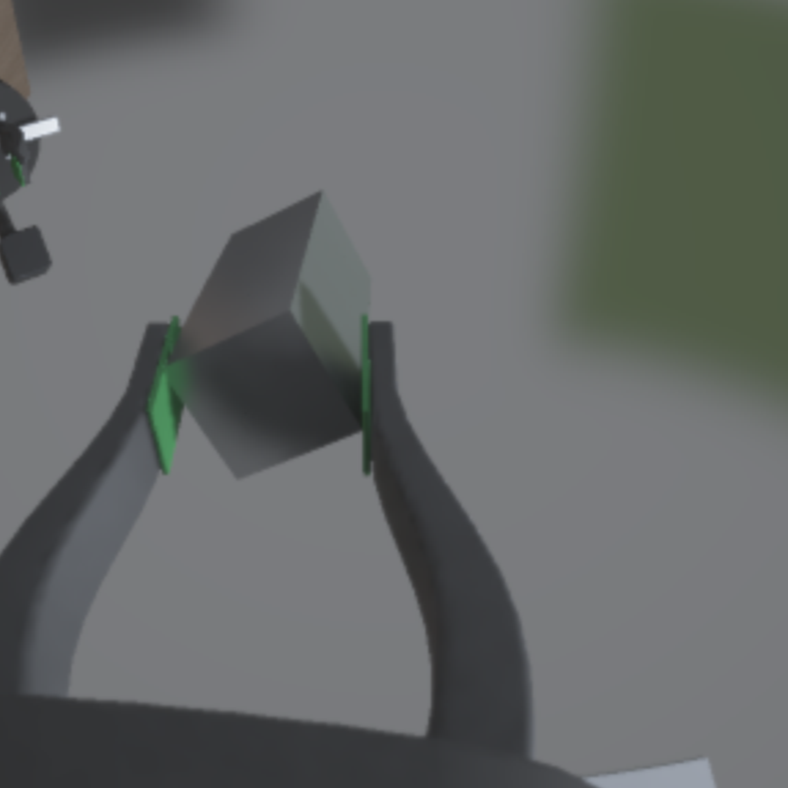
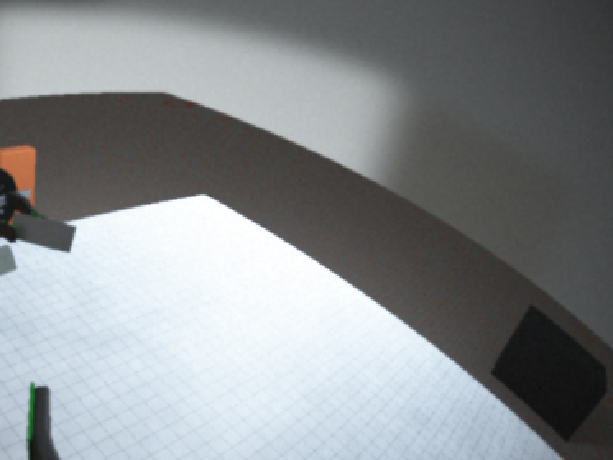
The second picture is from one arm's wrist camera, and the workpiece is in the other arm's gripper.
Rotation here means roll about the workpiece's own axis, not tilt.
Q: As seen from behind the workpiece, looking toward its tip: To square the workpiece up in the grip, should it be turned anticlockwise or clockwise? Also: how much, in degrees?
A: 26° clockwise
